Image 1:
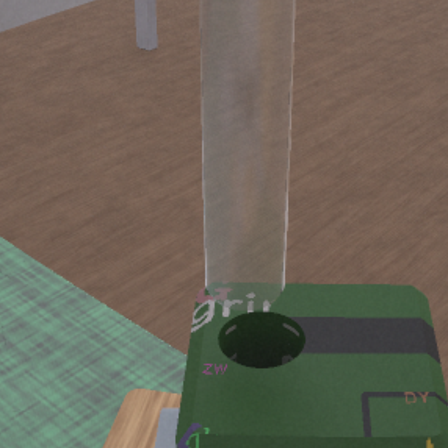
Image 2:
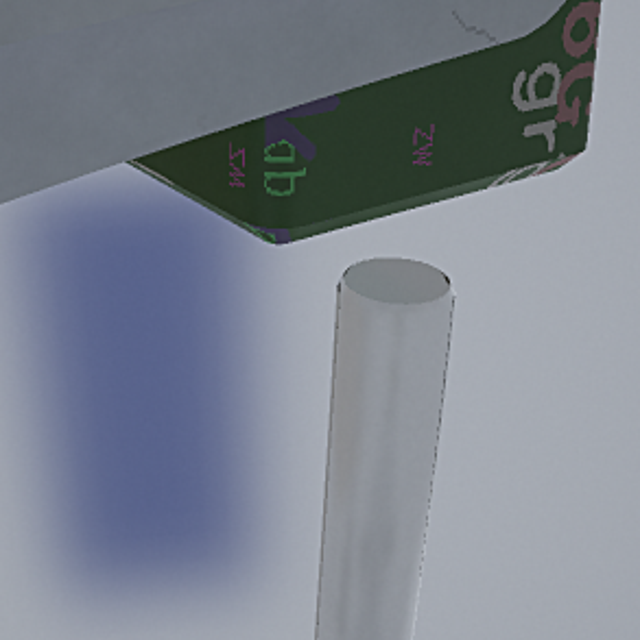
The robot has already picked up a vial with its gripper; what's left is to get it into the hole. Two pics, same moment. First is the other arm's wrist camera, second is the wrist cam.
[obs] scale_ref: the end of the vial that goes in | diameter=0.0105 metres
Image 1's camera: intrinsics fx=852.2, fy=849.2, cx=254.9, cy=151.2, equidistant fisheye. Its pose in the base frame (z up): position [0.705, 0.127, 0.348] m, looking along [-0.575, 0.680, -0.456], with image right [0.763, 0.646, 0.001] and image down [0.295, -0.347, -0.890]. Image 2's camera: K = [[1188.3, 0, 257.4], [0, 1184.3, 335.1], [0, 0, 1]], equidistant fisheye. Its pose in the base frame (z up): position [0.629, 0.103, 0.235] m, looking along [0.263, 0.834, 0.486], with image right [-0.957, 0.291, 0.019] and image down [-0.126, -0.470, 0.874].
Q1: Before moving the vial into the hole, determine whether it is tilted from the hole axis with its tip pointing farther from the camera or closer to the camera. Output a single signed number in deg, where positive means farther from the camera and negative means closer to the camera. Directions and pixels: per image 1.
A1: 1
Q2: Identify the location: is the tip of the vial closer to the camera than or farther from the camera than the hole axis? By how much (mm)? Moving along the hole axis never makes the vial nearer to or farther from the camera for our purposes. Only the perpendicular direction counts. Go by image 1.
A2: 0.8 mm closer
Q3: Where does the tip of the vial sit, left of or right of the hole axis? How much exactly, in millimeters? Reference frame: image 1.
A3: 2.3 mm left
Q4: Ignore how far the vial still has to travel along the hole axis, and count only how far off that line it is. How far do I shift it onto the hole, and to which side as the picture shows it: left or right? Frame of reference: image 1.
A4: 2.3 mm to the right
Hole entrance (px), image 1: [261, 338]
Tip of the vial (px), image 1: [245, 287]
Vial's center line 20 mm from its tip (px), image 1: [246, 157]
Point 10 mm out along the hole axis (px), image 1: [262, 282]
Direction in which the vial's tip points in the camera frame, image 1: [-0.01, 0.87, 0.49]
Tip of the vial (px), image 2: [397, 279]
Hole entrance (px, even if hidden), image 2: [393, 166]
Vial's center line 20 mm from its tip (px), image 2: [380, 467]
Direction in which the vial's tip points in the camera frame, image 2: [0.02, -0.88, -0.48]
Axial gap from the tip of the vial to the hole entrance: 9.7 mm
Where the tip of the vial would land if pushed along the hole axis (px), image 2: [403, 176]
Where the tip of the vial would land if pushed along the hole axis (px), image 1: [245, 342]
